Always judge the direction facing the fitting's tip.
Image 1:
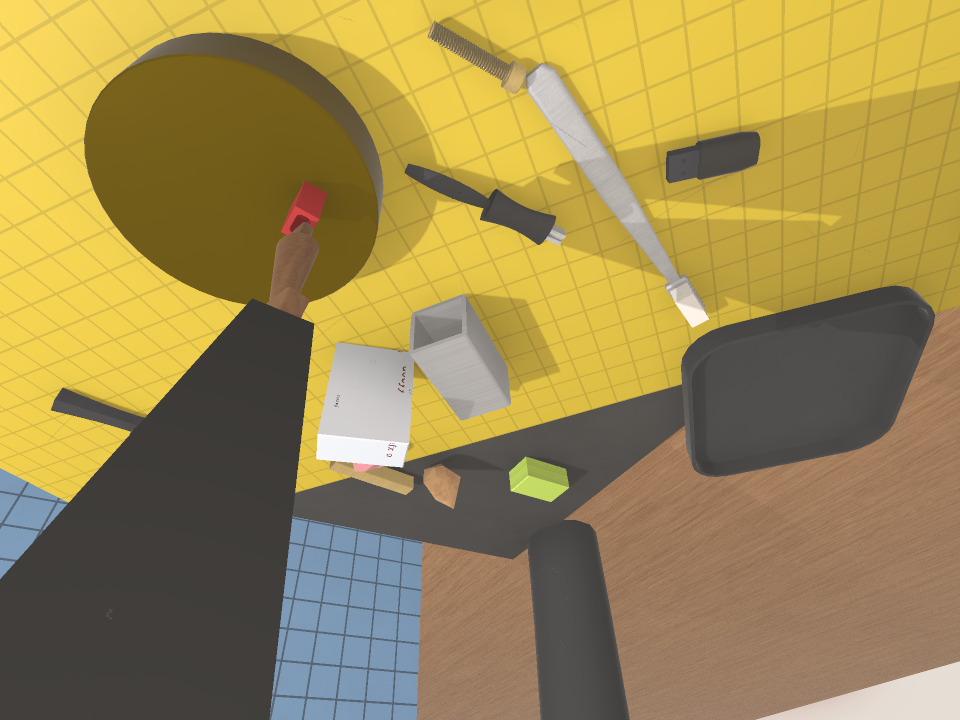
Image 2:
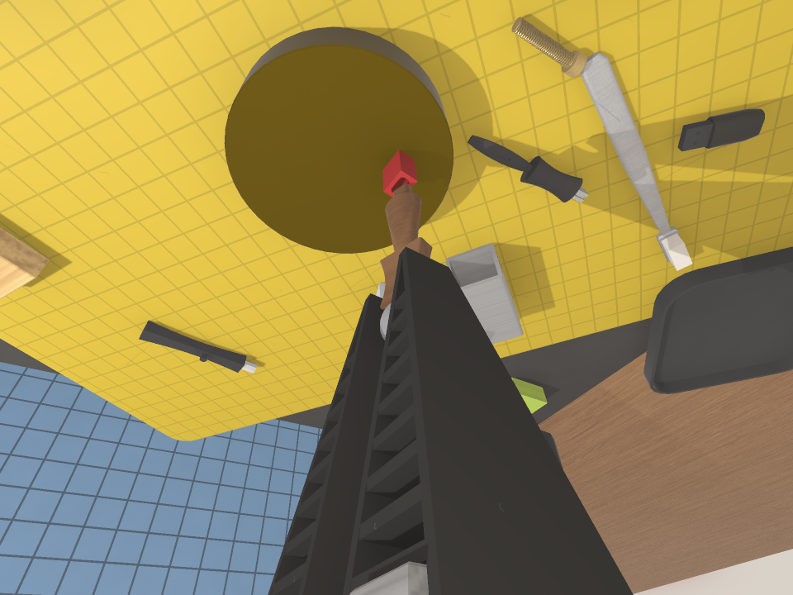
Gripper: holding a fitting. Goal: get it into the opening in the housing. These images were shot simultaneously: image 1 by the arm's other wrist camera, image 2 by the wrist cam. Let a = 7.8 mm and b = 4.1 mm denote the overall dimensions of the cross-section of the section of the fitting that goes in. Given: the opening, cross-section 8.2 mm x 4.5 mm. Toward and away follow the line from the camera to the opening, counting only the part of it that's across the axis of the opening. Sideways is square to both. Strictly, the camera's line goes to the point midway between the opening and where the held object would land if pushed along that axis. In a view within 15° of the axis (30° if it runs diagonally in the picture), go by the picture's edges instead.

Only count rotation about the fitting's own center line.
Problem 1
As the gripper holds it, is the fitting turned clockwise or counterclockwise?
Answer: counterclockwise
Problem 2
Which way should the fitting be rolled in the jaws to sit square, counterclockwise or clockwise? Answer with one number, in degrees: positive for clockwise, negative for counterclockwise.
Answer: +20
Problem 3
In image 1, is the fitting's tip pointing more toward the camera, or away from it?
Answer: away
